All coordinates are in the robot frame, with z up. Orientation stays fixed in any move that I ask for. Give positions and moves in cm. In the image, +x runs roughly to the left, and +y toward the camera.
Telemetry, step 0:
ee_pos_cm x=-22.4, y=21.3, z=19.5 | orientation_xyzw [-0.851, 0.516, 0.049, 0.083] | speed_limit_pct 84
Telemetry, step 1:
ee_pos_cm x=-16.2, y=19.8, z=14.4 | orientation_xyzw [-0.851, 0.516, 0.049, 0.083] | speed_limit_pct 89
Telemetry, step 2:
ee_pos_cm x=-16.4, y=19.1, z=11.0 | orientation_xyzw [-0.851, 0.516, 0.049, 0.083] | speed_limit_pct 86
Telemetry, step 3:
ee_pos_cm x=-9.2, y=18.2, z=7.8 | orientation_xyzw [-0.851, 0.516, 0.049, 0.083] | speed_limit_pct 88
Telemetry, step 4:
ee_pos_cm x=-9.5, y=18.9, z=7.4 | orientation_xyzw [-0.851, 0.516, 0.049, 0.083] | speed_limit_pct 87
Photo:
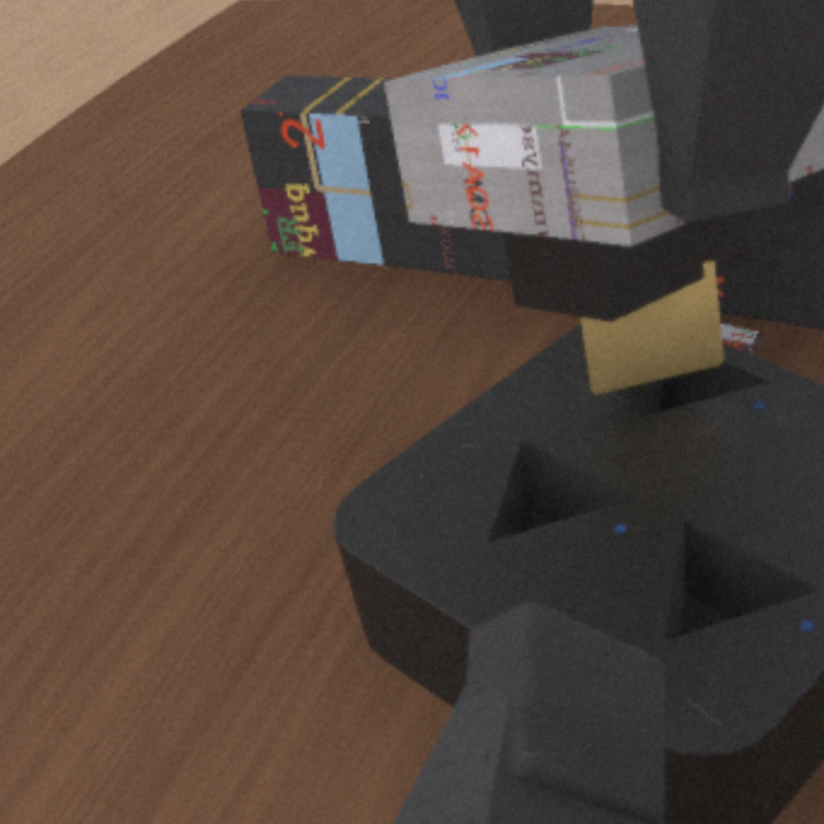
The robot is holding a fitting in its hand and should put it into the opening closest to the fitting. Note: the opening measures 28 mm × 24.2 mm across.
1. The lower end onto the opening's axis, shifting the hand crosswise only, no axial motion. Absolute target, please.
x=-10.4, y=18.6, z=7.4

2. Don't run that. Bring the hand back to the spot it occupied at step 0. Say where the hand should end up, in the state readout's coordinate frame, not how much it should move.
x=-22.4, y=21.3, z=19.5

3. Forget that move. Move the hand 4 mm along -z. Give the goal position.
x=-9.5, y=18.9, z=7.0
